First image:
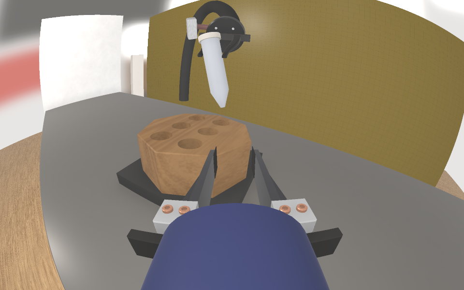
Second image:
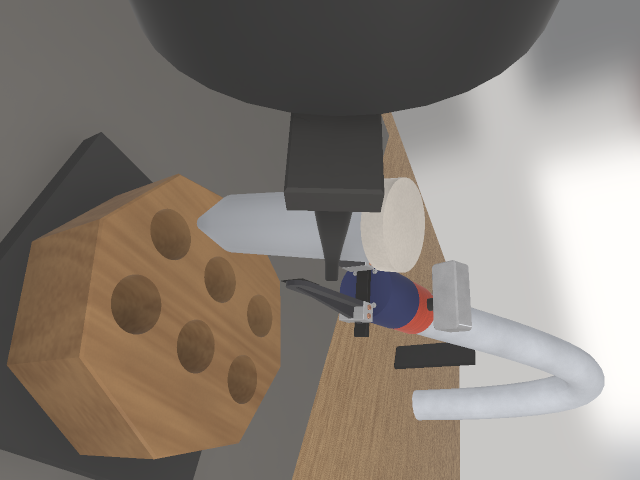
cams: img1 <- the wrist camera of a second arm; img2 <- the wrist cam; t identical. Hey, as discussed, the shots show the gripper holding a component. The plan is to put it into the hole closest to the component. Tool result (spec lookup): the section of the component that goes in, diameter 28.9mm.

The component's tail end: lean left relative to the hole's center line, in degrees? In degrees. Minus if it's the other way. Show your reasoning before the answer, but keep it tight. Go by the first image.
Leading end at [222, 107]
50 mm back along its center line: [216, 76]
If it were straight, that would be at [225, 75]
The difference has a component of 8.5 px left
At about 0.66 px/mm, that's 8.5 / 0.66 = 12.9 mm
Its tail end leans asin(12.9 / 50) = 15° that way, so its leading end points right
=> +15
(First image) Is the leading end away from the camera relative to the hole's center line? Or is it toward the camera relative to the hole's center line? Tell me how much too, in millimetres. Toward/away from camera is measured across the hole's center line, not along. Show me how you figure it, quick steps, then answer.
The first image: leading end at [222, 107], hole at [221, 122]
The second image: leading end at [202, 223], hole at [171, 234]
Let g be the gap along the axis, d the offset away from the first image's camera, and s the offset to the right in the first image
s ≈ 0.5 mm
In the first image it looks 24.4 mm out along the axis: 0.95 g + 0.31 d = 24.4
In the second image it looks 16.6 mm out along the axis: 0.71 g - 0.62 d + 0.34 s = 16.6
Solving: g = 25.0 mm, d = 2.1 mm
=> away, 2.1 mm
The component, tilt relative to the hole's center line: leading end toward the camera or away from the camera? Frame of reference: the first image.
toward
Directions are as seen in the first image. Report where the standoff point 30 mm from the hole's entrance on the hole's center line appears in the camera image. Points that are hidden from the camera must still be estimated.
[222, 104]
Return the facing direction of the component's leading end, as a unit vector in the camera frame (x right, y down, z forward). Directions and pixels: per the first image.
[0.18, 0.93, 0.33]
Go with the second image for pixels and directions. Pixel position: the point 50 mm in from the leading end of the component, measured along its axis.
[270, 223]
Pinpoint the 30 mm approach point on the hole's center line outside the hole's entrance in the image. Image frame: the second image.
[212, 223]
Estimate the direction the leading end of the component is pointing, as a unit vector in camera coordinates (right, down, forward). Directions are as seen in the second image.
[-0.79, -0.03, 0.61]
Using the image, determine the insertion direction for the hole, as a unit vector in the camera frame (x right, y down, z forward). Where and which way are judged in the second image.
[-0.87, 0.19, 0.45]
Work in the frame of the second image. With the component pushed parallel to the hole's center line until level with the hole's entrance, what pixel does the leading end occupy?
[168, 232]
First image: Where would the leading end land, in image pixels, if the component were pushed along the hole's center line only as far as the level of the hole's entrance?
[221, 122]
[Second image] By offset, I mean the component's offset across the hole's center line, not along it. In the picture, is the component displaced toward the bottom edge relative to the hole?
No
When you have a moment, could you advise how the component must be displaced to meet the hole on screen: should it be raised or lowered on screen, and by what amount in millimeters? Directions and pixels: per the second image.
Lowered, 1.4 mm
